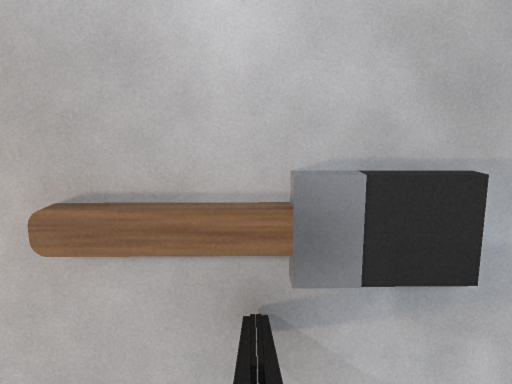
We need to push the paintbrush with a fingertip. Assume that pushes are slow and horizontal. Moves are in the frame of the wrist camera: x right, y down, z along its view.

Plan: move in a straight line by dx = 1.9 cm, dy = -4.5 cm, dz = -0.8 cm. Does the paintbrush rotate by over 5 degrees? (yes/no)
no

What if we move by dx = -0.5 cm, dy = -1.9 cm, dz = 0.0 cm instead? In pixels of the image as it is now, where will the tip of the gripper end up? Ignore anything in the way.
(244, 280)
